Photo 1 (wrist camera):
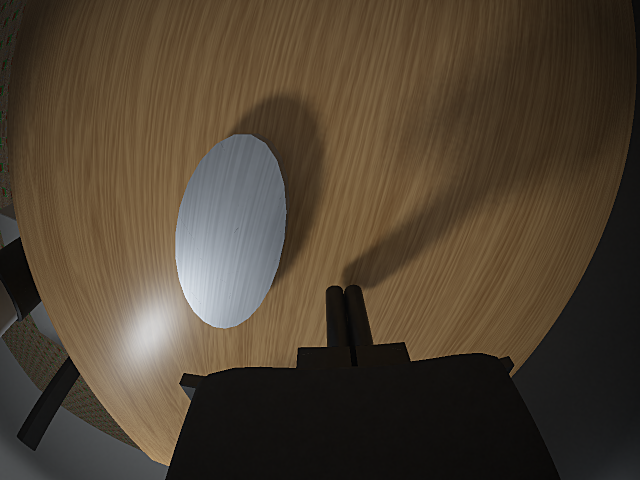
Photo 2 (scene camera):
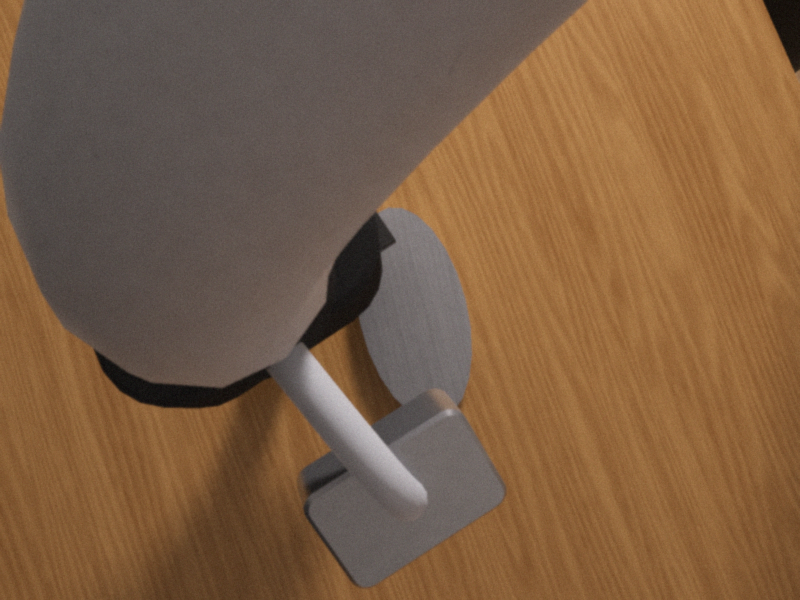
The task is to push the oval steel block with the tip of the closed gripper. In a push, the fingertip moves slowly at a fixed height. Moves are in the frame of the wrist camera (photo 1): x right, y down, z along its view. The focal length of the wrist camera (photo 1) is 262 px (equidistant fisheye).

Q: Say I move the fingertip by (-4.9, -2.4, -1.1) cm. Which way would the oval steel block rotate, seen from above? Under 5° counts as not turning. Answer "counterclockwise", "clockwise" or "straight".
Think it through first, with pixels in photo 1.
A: The push goes from (343, 296) to (244, 252).
In photo 1, it goes mostly left.
The center of mass is at (228, 243).
The push's line passes through the center of mass.
Pushing left, through the center of mass, slides it with almost no turn.
Answer: straight

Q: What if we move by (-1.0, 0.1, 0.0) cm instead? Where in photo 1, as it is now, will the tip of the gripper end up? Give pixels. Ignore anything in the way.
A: (323, 299)

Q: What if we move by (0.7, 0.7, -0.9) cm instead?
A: (358, 314)
